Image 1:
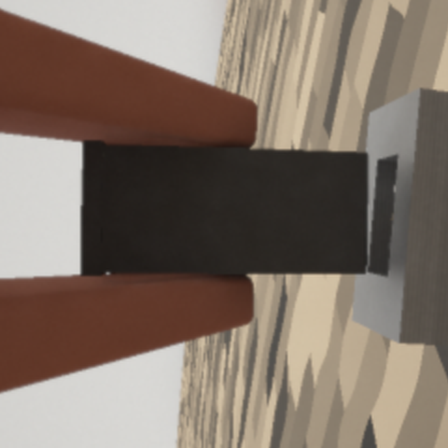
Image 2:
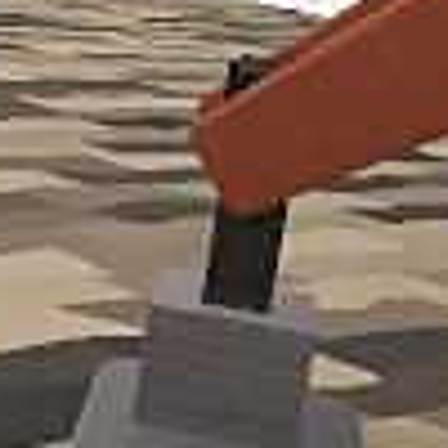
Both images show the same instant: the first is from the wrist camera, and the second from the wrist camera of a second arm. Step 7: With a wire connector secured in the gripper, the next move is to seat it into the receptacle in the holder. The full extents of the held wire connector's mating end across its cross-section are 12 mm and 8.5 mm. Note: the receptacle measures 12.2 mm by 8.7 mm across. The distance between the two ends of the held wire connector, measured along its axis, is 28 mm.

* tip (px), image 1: (359, 213)
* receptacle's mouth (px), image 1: (382, 215)
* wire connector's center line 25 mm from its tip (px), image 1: (112, 209)
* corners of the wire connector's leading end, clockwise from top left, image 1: (351, 158), (369, 152), (367, 274), (349, 270)
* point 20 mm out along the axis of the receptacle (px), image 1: (187, 198)
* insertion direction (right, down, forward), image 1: [0.95, 0.09, 0.32]
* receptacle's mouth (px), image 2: (236, 298)
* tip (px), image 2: (239, 280)
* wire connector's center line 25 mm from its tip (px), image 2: (271, 89)
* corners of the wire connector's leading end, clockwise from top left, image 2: (208, 261), (273, 273), (271, 299), (203, 286)
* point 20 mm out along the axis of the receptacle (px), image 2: (262, 145)
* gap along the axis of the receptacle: 2 mm
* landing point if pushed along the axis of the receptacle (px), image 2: (236, 298)
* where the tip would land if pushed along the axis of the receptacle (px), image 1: (382, 215)

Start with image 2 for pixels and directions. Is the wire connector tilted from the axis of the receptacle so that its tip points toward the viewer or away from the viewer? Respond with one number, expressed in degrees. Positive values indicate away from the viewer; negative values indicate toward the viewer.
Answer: 4

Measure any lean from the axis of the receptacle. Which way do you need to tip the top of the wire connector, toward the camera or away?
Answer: away

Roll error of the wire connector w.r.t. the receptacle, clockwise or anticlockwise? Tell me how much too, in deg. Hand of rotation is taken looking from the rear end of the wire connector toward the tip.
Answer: 0°

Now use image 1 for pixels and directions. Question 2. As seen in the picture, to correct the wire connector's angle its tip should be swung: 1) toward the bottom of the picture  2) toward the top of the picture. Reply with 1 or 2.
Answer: 1
